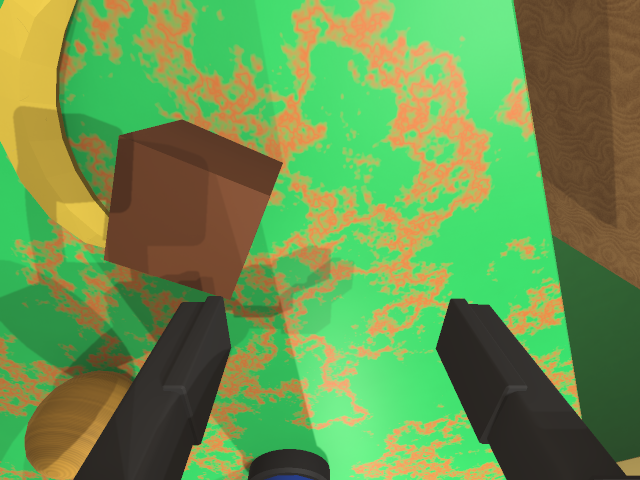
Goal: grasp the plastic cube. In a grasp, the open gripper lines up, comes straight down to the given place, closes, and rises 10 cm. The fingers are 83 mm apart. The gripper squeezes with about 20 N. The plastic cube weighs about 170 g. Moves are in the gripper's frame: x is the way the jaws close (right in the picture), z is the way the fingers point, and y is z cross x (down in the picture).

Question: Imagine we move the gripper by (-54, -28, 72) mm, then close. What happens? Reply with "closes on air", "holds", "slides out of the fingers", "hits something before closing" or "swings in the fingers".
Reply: hits something before closing

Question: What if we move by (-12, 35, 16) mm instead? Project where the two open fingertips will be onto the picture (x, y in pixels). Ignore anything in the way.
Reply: (219, 353) and (388, 353)

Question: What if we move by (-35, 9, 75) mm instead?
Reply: (203, 247) and (337, 249)
